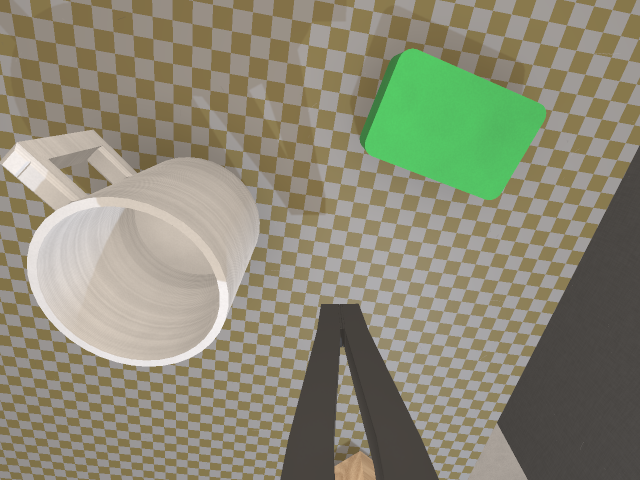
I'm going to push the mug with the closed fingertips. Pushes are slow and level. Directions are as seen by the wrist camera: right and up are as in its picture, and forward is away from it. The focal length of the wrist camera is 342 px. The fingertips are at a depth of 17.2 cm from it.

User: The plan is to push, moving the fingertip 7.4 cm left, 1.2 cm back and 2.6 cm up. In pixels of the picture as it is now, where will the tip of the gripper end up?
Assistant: (183, 262)

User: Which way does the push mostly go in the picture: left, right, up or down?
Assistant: left

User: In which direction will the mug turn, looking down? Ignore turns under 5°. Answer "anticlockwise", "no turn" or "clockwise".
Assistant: no turn
